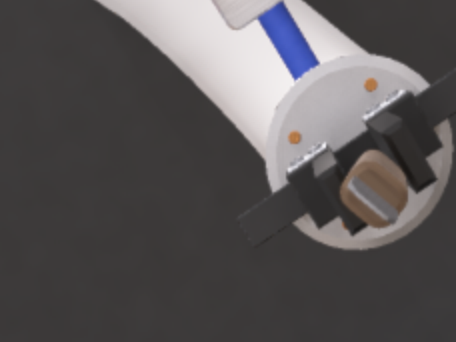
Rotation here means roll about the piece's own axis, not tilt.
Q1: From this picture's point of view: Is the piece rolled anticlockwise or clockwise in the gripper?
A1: anticlockwise
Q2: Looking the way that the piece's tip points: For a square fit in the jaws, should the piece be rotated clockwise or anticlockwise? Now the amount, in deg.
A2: anticlockwise, 18.4 degrees
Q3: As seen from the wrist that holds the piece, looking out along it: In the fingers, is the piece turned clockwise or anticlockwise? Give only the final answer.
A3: clockwise
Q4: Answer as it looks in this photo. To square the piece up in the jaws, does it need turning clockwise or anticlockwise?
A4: clockwise
